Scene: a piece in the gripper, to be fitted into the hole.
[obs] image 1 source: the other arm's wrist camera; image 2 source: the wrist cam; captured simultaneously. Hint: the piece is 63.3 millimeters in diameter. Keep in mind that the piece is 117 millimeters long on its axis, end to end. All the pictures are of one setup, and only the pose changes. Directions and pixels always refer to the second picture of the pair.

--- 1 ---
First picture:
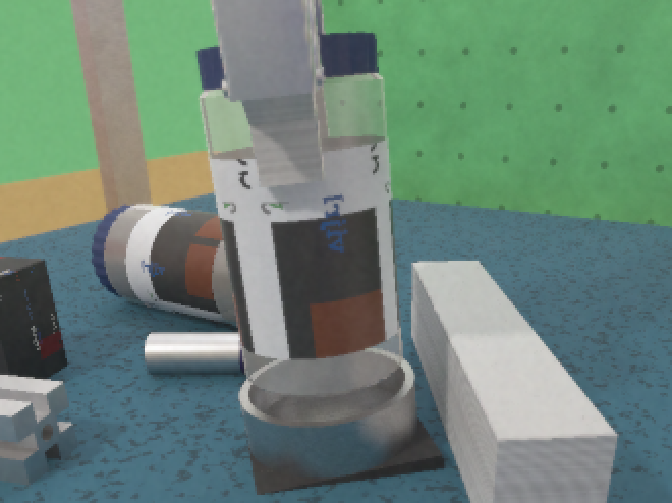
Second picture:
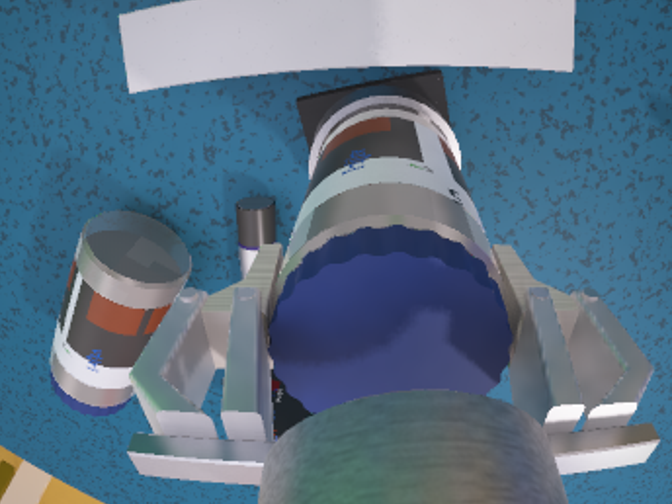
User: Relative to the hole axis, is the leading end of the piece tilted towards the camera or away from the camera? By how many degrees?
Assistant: away, 1 deg

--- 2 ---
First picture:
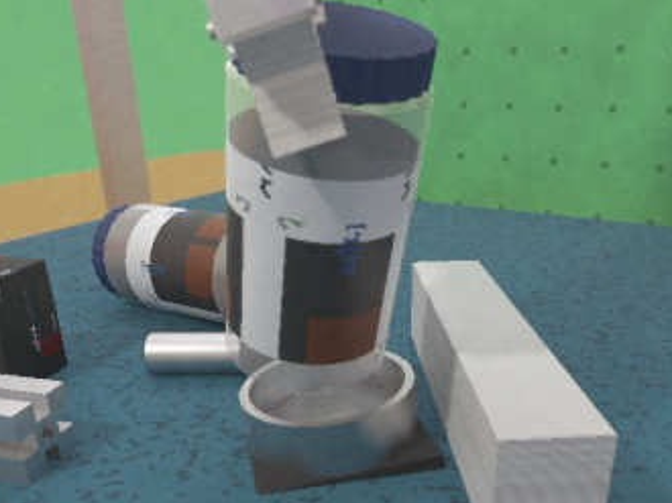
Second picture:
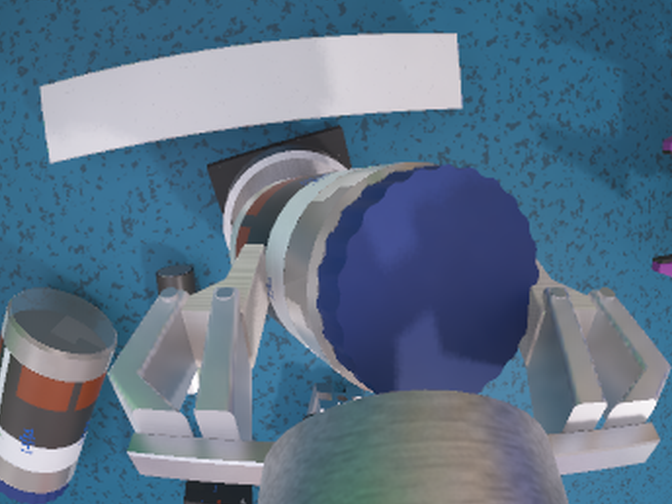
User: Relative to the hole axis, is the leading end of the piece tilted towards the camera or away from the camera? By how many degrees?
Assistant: away, 10 deg

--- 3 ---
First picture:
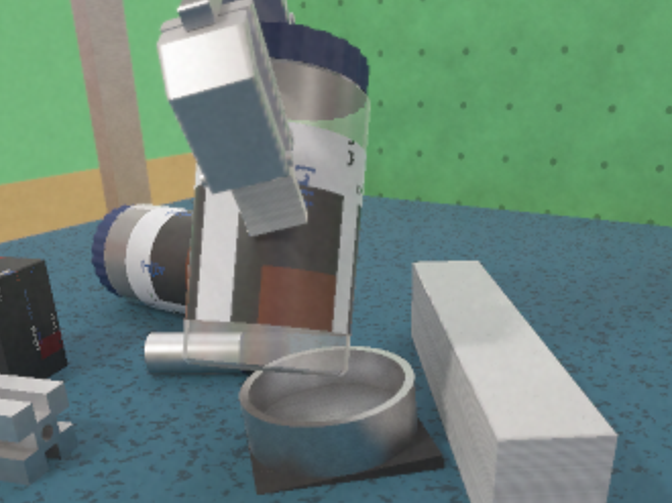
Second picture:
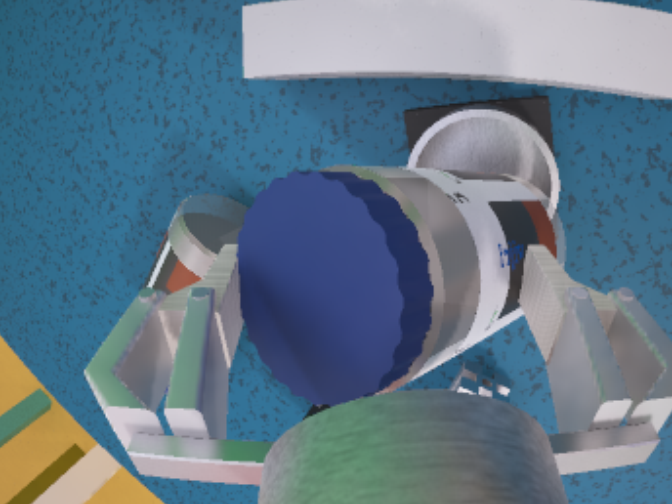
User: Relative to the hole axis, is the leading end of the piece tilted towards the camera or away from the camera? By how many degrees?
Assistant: away, 13 deg

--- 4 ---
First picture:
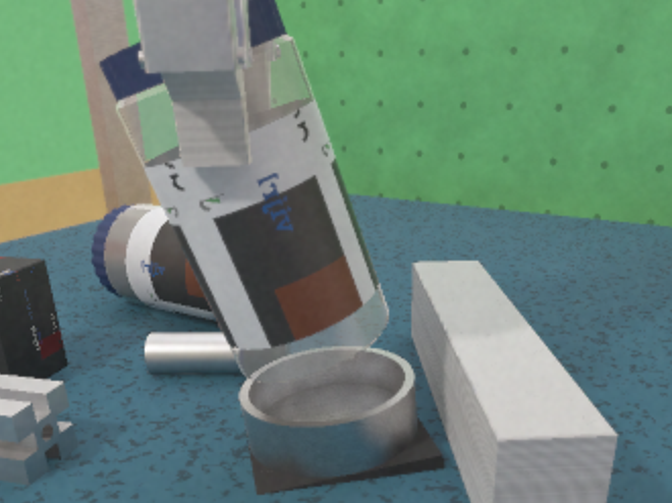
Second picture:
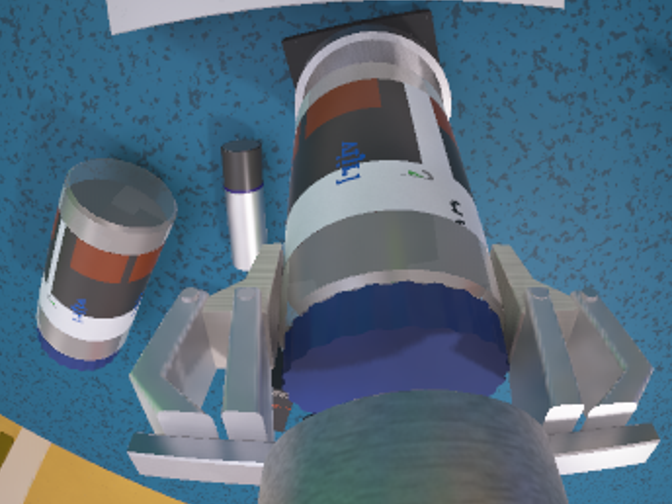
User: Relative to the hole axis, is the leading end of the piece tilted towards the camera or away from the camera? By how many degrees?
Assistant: towards, 13 deg

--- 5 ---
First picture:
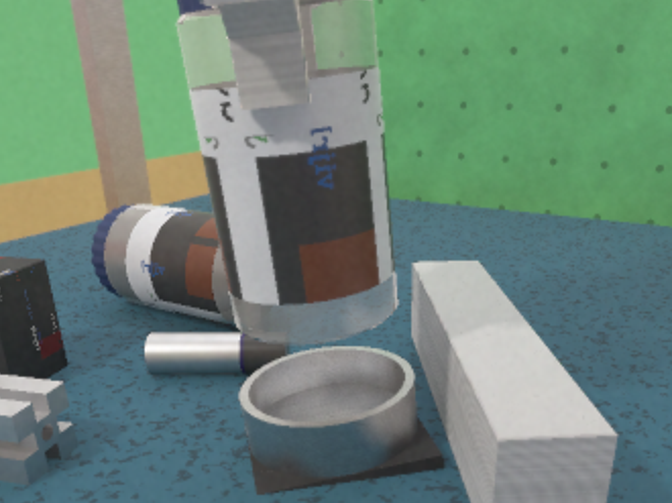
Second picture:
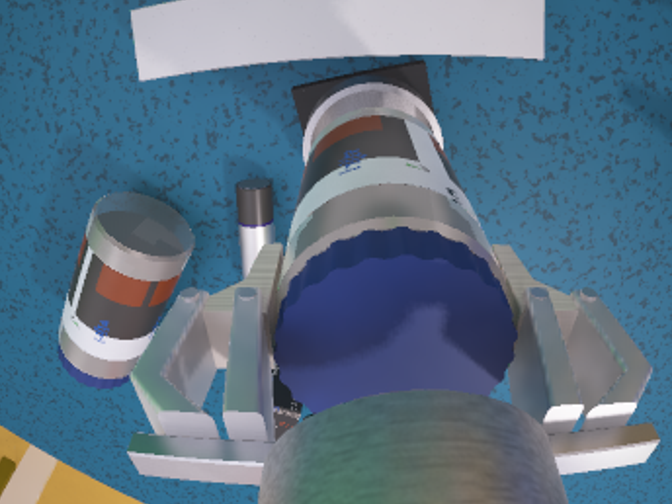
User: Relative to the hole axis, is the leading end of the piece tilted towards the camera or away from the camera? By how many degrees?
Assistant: 0 deg
